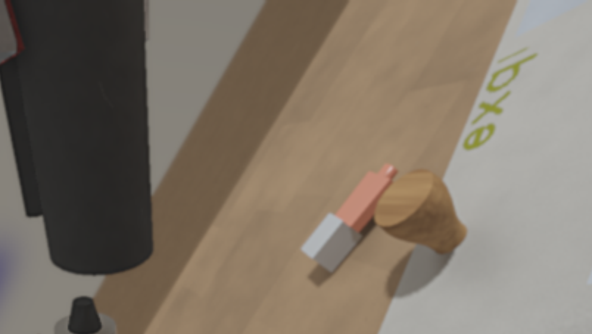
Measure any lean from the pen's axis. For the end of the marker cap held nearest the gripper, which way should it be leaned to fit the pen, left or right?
right
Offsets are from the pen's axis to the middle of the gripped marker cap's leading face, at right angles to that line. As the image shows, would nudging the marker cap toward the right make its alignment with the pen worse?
Yes
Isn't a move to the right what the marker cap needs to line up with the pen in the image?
No
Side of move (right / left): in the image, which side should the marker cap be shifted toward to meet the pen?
Left
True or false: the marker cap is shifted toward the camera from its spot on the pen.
True
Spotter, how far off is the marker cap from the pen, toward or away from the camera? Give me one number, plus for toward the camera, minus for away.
+2.3 mm
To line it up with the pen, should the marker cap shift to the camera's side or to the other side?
the other side
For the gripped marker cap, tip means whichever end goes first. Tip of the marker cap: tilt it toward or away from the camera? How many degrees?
Toward, 2.6°
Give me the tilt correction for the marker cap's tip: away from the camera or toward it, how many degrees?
Toward the camera, 2.6°
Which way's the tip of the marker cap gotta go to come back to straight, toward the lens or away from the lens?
Toward
